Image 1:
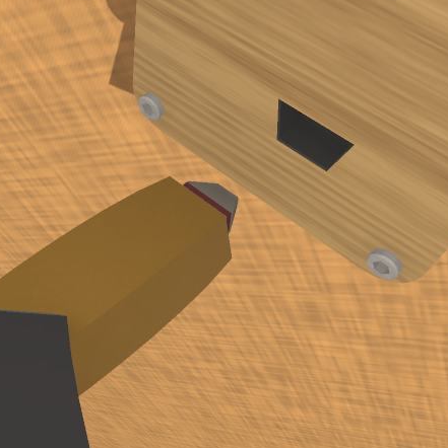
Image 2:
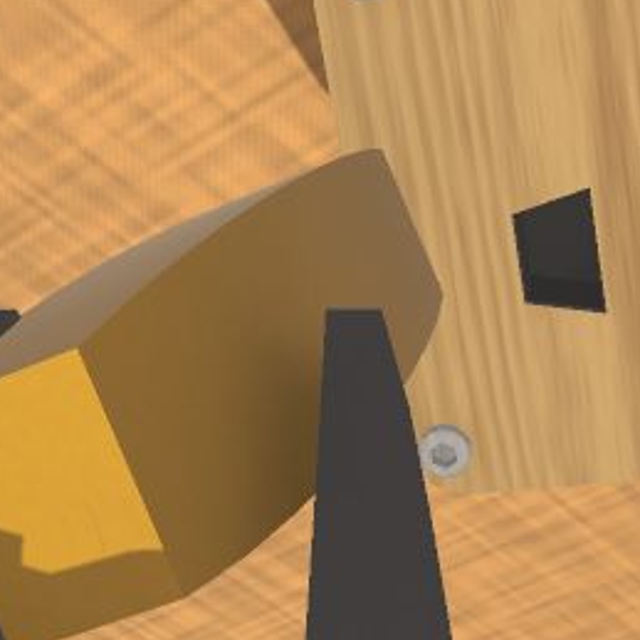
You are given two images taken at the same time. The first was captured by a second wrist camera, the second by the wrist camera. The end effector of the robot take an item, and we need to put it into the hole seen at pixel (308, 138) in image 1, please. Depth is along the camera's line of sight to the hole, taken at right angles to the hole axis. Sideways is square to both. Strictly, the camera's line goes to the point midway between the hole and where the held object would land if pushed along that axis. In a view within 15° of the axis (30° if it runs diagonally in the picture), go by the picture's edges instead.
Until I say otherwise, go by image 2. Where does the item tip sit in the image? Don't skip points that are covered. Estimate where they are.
(379, 225)

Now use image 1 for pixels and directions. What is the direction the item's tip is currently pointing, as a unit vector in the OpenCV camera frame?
[0.78, -0.56, 0.27]

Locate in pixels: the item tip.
(228, 196)

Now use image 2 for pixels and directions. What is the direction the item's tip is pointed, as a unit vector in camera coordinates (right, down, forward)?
[0.22, -0.12, 0.97]

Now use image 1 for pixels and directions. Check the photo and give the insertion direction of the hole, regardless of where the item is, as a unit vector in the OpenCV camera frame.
[0.68, -0.60, 0.41]

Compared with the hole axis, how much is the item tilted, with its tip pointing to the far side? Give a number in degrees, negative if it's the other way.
-8

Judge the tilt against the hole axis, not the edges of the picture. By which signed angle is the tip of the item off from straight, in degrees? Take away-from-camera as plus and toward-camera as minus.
-8°

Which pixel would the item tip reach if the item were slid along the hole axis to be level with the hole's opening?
(249, 176)

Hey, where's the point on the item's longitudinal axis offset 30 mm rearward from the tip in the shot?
(92, 296)

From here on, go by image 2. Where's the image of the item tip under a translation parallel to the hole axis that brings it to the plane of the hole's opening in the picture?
(389, 202)

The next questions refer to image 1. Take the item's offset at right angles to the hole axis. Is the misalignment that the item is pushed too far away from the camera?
Yes

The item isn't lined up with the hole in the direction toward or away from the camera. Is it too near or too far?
Too far

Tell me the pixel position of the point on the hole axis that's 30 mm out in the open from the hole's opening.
(183, 261)

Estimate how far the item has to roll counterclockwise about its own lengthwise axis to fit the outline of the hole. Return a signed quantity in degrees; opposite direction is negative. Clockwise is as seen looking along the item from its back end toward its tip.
-16

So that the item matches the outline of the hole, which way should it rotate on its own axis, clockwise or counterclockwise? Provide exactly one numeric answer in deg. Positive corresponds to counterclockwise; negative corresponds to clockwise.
-16

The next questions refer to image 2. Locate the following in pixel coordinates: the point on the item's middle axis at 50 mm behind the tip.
(157, 410)

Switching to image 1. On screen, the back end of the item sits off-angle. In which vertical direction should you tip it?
Down

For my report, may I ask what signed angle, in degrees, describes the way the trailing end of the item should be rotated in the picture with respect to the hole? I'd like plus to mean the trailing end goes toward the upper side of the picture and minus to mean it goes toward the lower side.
-7°

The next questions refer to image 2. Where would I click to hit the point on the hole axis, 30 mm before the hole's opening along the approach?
(543, 402)

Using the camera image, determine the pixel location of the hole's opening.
(558, 255)

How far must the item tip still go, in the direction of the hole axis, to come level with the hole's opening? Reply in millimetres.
6.1 mm

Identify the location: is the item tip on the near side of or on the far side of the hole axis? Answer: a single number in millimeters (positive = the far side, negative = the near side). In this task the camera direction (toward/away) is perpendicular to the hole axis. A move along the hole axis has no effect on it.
-0.9

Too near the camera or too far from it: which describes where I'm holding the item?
Too near the camera.
